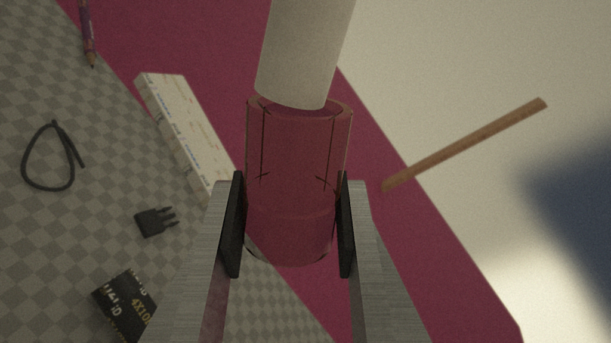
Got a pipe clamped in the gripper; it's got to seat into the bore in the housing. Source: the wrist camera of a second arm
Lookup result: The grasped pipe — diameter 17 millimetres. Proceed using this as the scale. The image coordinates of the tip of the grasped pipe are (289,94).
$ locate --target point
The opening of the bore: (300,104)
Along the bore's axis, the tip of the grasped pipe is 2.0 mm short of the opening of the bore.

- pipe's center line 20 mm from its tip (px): (313,4)
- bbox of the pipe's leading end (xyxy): [254, 81, 324, 109]
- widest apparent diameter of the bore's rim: 73 px
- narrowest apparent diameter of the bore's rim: 18 px
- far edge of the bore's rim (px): (300,96)
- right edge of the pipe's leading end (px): (324,104)
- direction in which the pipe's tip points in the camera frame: [-0.26, 0.84, 0.47]
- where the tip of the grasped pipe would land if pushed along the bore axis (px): (289,103)
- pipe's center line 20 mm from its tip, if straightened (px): (297,1)

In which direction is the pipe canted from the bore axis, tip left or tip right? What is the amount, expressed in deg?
left, 10°

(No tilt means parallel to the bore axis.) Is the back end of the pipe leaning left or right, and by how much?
Right, 10°

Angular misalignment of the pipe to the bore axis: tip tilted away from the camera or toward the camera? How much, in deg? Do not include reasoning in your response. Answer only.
away, 4°

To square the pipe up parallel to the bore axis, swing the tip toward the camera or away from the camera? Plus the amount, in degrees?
toward, 4°
